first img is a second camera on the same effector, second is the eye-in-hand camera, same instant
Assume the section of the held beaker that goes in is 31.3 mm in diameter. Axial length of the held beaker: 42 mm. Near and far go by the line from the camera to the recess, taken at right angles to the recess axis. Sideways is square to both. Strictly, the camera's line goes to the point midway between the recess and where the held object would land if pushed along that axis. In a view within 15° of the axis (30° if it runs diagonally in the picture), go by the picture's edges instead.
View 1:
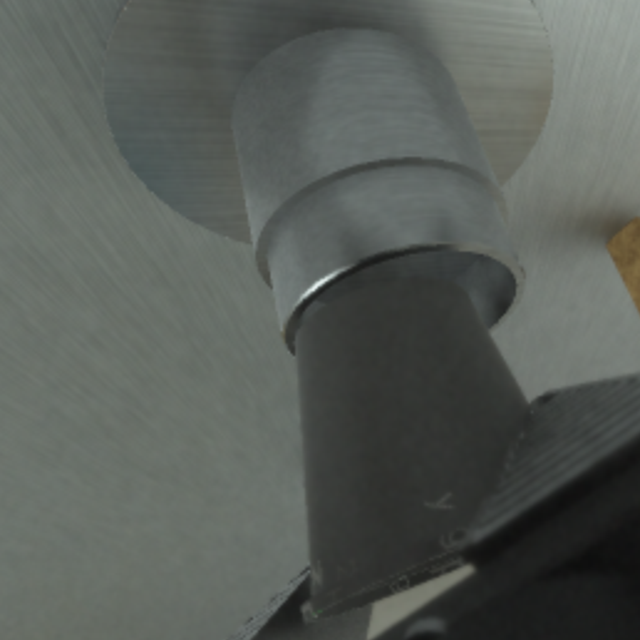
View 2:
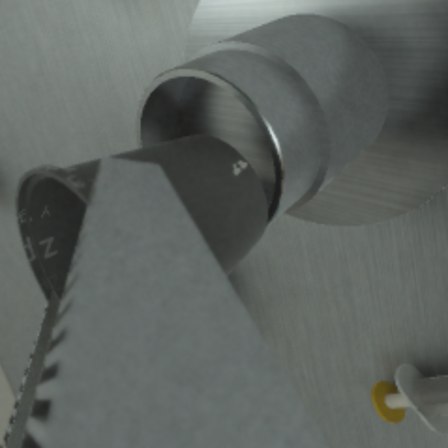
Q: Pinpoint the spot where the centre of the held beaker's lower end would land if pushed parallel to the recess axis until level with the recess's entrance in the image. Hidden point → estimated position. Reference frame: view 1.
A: (381, 304)
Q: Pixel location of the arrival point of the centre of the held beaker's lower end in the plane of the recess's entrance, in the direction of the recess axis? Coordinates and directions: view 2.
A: (223, 186)
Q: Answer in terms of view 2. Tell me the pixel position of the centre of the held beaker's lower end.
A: (213, 193)
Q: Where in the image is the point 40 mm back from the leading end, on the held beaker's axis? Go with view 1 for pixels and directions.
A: (455, 546)
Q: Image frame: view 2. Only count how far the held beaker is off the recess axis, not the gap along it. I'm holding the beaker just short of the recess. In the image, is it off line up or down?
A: down
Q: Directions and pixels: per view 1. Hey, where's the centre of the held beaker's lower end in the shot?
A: (386, 325)
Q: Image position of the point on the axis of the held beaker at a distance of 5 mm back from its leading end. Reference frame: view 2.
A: (199, 201)
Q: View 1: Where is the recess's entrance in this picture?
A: (413, 318)
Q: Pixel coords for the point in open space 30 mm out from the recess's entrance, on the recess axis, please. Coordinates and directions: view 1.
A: (456, 460)
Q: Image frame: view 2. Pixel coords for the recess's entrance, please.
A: (199, 157)
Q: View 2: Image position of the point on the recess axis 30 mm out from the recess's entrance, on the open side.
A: (114, 209)
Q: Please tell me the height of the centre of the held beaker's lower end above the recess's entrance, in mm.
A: 4.5 mm
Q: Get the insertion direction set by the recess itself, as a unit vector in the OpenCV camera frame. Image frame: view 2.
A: [0.72, -0.38, 0.57]
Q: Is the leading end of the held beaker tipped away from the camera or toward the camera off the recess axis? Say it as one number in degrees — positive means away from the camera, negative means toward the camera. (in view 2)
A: 0
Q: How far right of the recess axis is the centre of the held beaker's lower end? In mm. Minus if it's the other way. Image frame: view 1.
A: -5.0
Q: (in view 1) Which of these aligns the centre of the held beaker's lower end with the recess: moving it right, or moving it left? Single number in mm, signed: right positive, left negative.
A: 5.0
